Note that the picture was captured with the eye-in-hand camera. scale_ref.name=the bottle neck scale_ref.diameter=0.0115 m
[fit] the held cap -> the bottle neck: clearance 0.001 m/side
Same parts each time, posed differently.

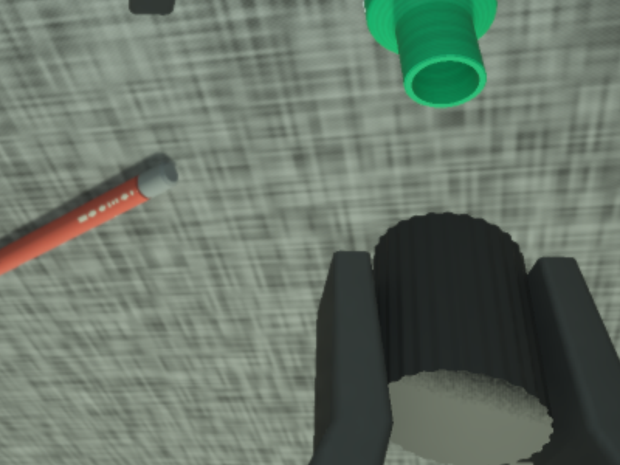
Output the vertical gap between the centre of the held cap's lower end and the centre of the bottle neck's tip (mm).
29 mm

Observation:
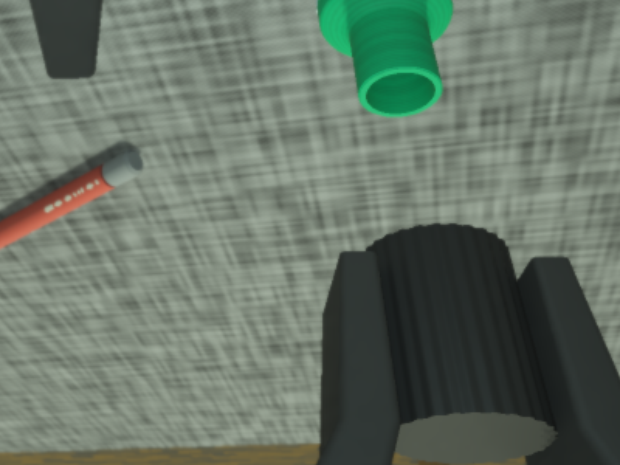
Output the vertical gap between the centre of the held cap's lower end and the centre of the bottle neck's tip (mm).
25 mm

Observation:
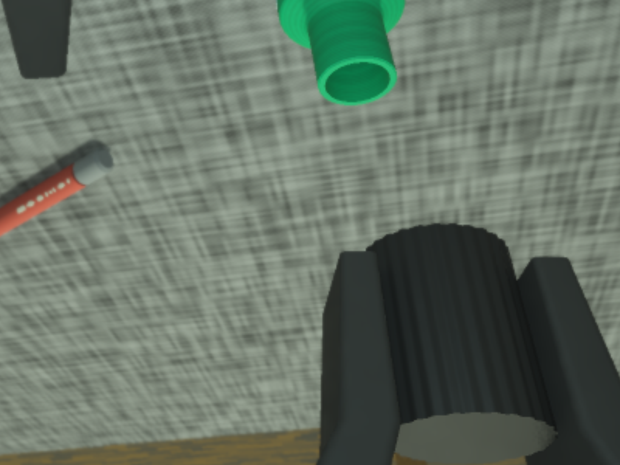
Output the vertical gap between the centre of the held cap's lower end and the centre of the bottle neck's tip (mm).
29 mm

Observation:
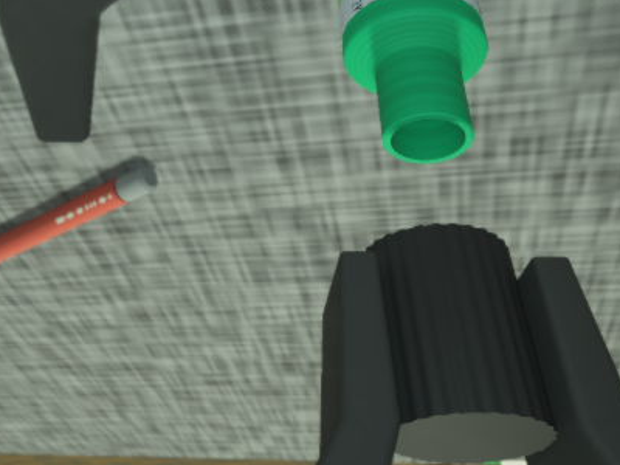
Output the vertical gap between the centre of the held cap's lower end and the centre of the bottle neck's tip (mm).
16 mm

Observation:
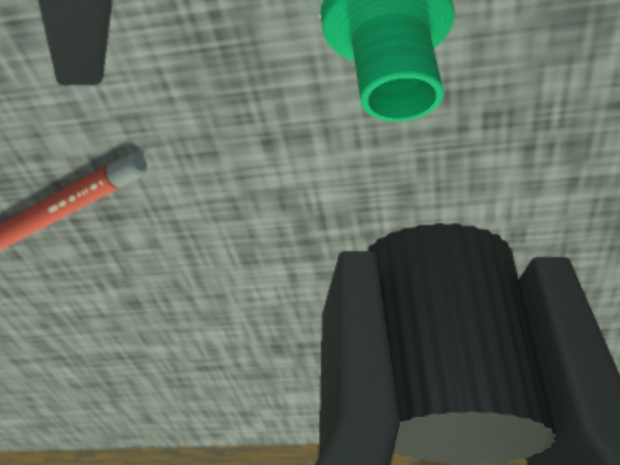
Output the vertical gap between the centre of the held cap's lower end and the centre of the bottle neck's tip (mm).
25 mm

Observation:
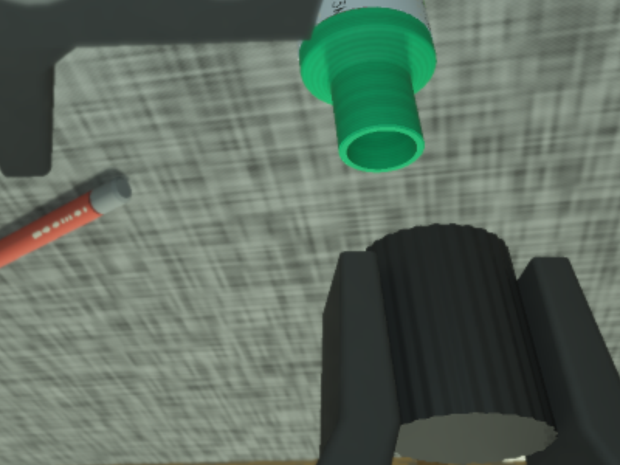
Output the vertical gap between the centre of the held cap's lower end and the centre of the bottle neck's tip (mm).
17 mm
